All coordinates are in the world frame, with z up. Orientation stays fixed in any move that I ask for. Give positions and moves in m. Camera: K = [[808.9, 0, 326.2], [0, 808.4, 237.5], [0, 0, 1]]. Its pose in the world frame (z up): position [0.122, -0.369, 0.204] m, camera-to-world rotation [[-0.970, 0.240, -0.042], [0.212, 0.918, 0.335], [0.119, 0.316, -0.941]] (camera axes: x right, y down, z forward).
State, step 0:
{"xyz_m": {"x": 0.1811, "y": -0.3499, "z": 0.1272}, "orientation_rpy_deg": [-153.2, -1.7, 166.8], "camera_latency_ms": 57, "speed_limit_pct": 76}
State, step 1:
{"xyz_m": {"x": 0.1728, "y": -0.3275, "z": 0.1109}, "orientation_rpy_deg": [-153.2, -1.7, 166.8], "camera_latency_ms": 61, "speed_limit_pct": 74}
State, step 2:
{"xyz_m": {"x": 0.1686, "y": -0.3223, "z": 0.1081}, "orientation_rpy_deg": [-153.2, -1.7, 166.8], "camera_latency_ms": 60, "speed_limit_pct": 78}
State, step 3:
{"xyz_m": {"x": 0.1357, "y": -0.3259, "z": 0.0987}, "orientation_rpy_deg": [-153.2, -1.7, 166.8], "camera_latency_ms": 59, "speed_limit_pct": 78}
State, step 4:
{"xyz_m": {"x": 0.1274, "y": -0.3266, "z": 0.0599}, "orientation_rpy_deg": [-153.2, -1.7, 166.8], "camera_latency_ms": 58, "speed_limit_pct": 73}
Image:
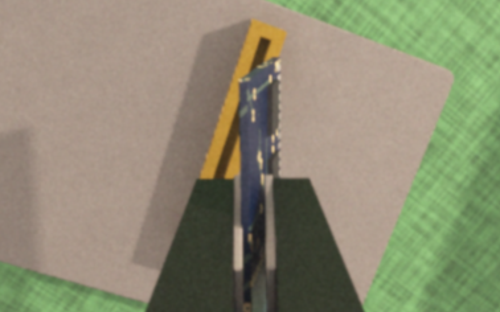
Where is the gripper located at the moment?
{"x": 0.1274, "y": -0.3266, "z": 0.0599}

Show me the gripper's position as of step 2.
{"x": 0.1686, "y": -0.3223, "z": 0.1081}

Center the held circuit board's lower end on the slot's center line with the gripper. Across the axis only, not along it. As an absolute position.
{"x": 0.1365, "y": -0.3315, "z": 0.0599}
